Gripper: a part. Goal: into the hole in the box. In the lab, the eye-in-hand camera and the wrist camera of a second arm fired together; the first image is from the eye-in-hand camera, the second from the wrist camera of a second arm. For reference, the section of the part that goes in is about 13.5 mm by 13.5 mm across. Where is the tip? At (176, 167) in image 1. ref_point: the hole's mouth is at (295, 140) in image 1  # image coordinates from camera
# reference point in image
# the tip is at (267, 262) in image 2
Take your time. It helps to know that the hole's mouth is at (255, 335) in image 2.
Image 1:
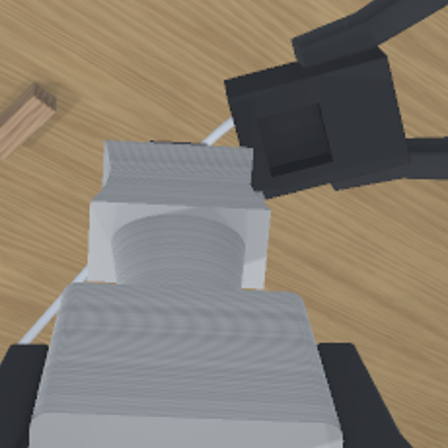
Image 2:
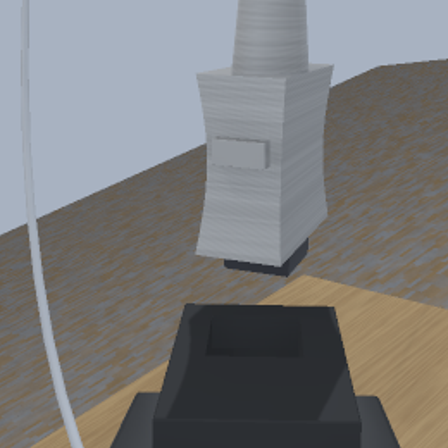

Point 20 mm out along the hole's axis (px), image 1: (307, 172)
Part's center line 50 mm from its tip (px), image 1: (178, 273)
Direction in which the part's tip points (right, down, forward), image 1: [-0.03, -0.22, 0.97]
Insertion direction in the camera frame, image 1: [-0.01, -0.23, 0.97]
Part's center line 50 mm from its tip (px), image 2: (272, 13)
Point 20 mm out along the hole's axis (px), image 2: (257, 219)
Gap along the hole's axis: 3 mm
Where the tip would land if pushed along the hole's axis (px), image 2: (266, 274)
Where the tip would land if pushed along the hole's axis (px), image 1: (177, 163)
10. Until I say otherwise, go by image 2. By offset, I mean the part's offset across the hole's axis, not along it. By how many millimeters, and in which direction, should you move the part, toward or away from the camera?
29 mm toward the camera
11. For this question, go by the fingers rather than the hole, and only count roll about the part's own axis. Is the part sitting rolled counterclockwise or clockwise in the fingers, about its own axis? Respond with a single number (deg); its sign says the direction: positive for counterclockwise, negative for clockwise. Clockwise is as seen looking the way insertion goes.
-3.5
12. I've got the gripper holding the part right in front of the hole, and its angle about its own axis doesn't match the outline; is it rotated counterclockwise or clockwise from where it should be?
It's rotated 19.0° clockwise from where it should be.
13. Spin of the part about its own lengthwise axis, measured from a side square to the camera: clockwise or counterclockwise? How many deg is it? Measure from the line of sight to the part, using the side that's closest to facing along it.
Clockwise, 18.5°
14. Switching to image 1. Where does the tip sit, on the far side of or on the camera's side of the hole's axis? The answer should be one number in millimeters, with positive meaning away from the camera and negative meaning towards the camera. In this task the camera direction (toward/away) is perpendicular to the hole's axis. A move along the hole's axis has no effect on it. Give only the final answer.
1
